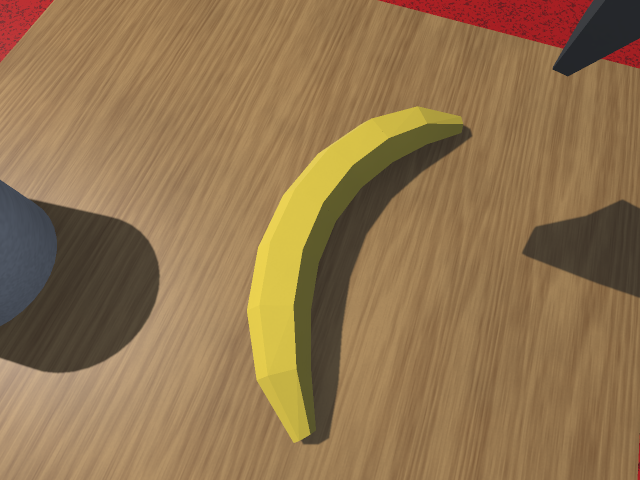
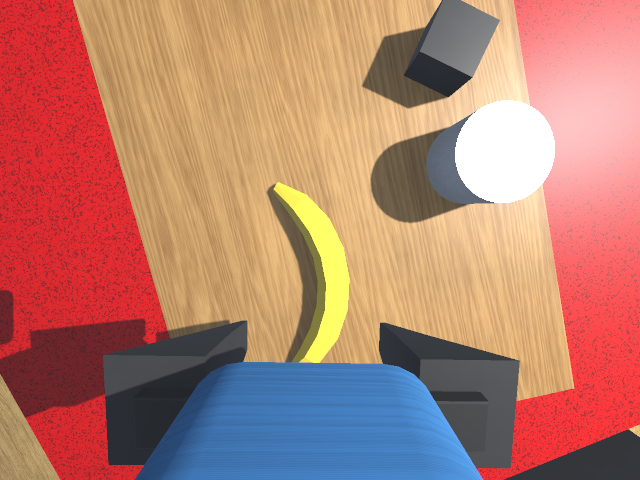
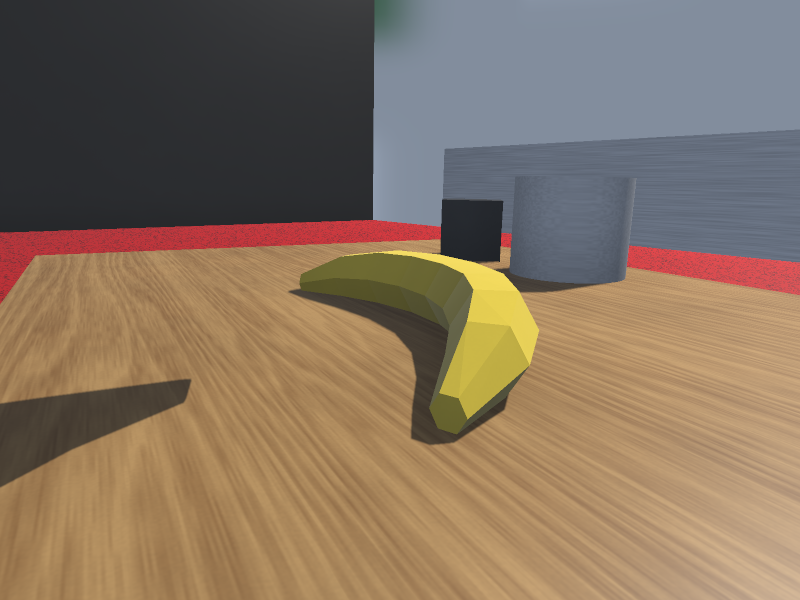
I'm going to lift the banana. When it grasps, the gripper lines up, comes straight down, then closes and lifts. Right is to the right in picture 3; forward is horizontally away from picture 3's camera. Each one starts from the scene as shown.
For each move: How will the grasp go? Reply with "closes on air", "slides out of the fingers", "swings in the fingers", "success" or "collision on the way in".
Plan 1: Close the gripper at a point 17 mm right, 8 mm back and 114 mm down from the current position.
success
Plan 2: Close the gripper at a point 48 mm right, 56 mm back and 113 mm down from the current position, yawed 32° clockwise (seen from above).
collision on the way in
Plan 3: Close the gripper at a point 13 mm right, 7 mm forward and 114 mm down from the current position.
success
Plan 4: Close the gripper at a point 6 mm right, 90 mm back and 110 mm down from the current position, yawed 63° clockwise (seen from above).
closes on air
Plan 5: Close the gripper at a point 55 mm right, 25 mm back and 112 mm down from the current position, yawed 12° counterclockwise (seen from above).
collision on the way in
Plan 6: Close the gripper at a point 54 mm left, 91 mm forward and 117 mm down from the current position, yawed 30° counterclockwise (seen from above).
closes on air
